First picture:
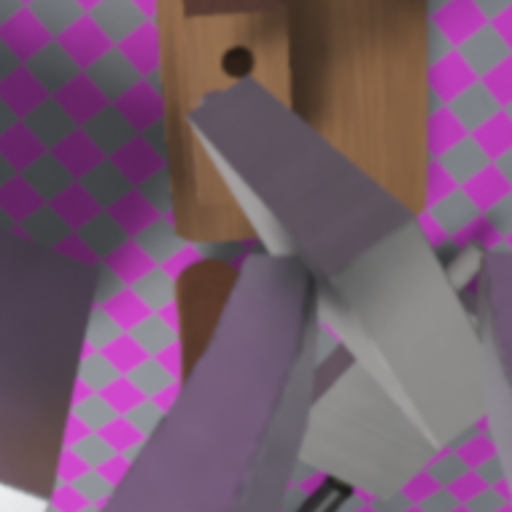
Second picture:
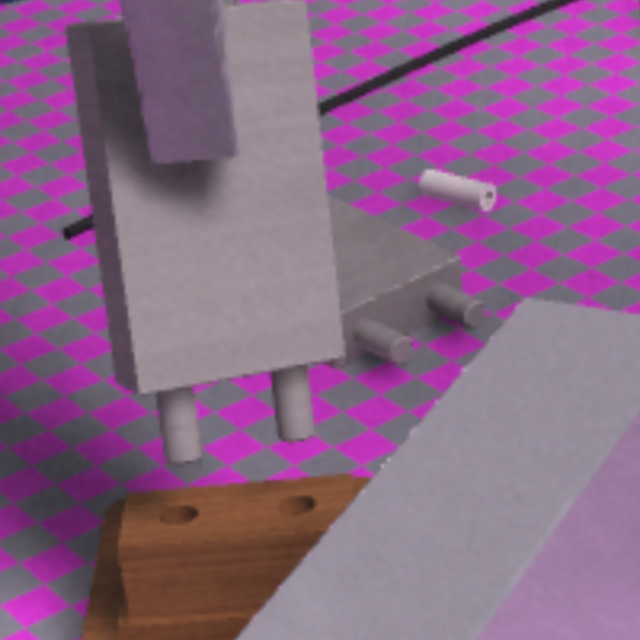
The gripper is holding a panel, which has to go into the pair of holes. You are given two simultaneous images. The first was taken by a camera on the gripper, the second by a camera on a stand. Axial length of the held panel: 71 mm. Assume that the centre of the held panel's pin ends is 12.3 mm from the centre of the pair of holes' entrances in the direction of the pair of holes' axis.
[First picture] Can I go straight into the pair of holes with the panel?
No. Tilt the panel's back end 14.6° left, pivoting on its tip. Turn it 24.7° clockwise, as seen from its back end. Shift the panel 0.19 cm right and 0.19 cm toward the camera. Then guide it straight in.

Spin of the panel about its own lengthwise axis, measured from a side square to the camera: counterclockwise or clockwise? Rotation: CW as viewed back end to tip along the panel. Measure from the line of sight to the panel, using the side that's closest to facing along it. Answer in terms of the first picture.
Clockwise

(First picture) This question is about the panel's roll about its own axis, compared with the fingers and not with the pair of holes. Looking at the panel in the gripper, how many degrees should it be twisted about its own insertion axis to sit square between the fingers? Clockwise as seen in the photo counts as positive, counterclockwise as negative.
25.0°

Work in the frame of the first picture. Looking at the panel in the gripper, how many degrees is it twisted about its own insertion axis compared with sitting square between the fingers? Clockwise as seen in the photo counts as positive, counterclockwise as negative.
-25.0°

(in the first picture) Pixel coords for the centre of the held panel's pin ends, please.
(238, 147)

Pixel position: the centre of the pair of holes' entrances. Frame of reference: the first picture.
(241, 111)

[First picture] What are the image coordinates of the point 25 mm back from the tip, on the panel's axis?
(289, 201)

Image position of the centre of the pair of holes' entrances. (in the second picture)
(237, 510)

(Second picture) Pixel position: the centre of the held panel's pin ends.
(241, 449)

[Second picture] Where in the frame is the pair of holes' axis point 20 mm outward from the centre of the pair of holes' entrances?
(222, 405)

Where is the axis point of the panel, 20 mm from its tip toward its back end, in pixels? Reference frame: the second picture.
(226, 332)

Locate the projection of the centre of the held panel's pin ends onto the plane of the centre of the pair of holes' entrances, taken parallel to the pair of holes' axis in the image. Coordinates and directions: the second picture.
(249, 513)

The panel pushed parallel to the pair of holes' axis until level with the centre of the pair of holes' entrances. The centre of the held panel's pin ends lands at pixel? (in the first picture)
(233, 122)

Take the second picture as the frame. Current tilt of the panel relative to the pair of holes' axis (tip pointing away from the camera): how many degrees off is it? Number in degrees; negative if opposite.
-14.6
